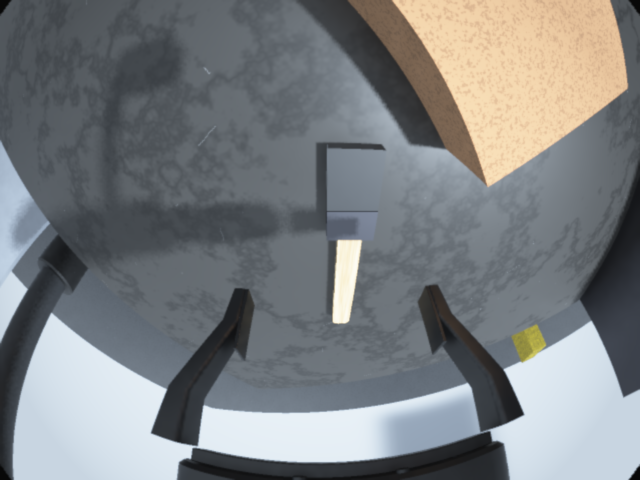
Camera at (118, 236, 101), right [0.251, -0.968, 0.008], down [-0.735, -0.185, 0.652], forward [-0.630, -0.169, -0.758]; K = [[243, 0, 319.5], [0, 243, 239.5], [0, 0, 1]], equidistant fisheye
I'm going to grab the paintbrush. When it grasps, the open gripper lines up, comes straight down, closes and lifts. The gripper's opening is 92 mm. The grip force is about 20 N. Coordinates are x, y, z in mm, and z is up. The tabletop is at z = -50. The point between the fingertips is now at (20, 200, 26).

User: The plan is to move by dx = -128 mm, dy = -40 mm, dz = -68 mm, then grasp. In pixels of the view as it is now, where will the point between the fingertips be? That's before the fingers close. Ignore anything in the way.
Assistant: (334, 317)

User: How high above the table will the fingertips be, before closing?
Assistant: 8 mm

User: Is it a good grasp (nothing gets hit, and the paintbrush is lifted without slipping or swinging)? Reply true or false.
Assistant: true
